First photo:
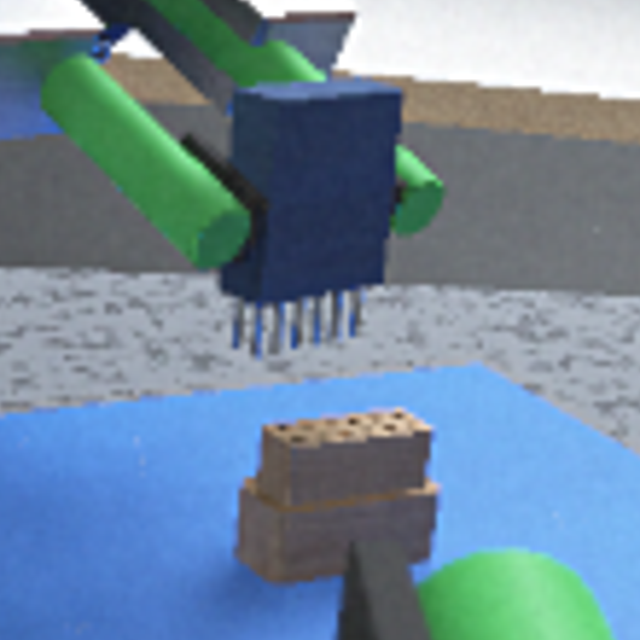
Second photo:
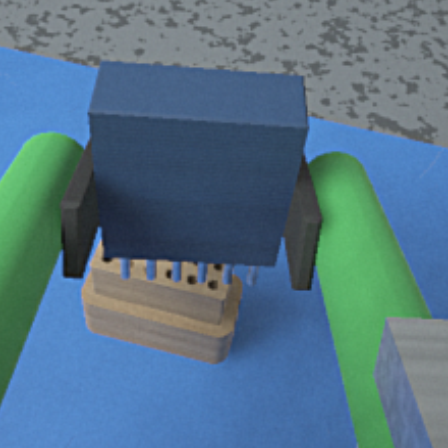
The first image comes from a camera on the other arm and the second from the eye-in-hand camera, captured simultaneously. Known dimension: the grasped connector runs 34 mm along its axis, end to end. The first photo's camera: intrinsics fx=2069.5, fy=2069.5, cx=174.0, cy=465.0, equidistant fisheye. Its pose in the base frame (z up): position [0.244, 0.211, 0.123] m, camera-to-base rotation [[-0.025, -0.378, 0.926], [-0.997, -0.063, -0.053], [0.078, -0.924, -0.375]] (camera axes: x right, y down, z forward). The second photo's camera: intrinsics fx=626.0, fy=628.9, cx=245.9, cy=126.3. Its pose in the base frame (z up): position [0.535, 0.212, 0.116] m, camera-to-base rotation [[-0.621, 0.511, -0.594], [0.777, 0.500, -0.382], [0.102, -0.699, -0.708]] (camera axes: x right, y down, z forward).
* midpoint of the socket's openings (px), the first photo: (348, 426)
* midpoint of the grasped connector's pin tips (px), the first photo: (295, 341)
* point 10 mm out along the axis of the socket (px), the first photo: (357, 354)
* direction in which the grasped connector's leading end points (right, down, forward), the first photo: [-0.08, 0.92, 0.37]
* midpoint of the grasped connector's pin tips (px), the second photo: (189, 267)
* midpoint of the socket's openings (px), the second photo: (163, 261)
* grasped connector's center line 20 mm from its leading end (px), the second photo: (196, 176)
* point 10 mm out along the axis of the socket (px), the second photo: (164, 224)
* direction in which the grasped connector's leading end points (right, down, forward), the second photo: [-0.10, 0.70, 0.71]
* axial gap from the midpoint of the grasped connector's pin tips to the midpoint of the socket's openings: 10.2 mm
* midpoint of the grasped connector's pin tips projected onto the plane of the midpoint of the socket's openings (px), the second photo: (187, 303)
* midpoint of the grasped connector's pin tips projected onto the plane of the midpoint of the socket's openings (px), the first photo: (288, 415)
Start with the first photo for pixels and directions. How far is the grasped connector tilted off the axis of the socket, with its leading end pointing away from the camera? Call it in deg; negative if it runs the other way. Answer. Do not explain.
0
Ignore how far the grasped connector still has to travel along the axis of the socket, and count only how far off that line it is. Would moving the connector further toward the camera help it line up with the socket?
Yes
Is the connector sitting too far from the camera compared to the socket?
Yes
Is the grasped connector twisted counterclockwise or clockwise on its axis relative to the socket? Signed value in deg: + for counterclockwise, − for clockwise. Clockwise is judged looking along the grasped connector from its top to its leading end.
13
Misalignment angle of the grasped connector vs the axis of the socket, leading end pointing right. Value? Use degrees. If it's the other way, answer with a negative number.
0
